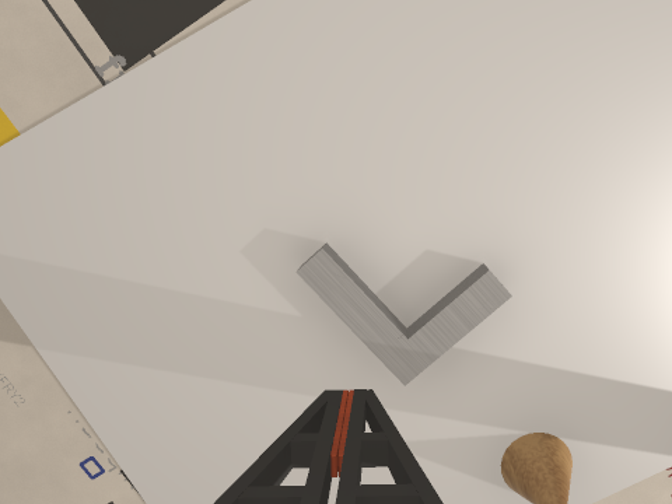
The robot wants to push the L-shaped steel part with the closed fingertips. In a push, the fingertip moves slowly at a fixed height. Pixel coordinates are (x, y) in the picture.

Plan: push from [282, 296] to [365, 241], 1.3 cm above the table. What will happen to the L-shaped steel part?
It slides, and turns clockwise by about 35° (seen from above).
